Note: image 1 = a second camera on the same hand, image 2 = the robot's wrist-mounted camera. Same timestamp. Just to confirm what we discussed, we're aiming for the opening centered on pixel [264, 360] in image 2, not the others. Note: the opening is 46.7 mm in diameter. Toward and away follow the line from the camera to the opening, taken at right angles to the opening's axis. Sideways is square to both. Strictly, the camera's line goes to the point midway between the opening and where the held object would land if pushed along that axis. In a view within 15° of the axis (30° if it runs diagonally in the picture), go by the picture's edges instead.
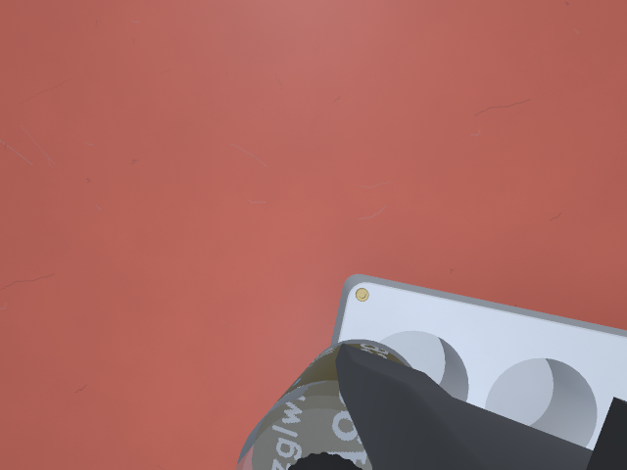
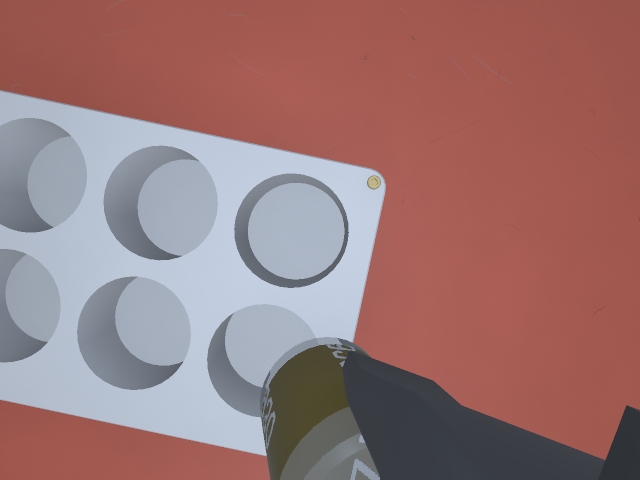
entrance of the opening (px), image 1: [412, 386]
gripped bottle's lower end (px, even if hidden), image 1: [362, 399]
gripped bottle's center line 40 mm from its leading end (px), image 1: [345, 453]
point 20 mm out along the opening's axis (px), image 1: [425, 407]
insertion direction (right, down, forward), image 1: [0.01, -0.01, 1.00]
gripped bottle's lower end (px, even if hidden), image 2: [322, 396]
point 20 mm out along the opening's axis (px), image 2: [256, 378]
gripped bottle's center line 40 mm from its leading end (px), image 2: [356, 466]
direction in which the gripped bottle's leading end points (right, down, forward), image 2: [-0.21, -0.07, 0.97]
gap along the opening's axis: 24.5 mm
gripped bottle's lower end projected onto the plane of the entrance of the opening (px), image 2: [322, 372]
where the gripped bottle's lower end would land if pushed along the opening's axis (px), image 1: [355, 374]
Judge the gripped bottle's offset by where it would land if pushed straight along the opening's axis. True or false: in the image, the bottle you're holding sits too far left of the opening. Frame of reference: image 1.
True
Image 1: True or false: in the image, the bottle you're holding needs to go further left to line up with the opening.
False
